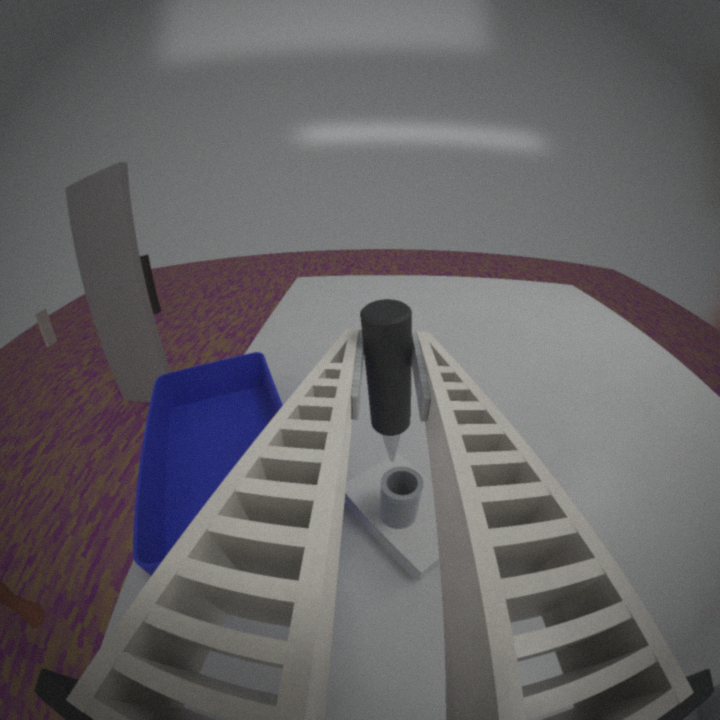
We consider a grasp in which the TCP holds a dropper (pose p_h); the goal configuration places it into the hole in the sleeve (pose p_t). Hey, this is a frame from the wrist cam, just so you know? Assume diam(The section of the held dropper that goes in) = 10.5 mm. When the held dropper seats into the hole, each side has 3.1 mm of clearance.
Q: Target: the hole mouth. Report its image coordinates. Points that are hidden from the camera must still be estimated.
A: (402,482)
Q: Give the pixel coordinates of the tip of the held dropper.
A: (392,460)
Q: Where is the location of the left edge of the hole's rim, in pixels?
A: (386,481)
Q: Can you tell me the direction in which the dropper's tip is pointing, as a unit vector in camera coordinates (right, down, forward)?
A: [0.09, 0.80, 0.59]
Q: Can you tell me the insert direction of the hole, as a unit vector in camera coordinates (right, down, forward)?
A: [0.02, 0.86, 0.50]
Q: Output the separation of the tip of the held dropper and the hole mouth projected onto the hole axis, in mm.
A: 17.9 mm
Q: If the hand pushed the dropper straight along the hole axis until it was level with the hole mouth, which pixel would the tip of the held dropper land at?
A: (390,482)
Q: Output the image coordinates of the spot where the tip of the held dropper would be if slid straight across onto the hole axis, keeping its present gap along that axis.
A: (404,460)
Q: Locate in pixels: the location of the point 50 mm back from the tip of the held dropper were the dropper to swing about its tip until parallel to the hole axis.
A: (397,374)
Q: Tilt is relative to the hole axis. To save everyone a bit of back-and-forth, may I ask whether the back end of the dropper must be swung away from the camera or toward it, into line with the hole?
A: Away
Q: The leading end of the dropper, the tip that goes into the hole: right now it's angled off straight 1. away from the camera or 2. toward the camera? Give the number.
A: 1
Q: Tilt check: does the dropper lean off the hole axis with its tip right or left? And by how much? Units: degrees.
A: Right, 3°
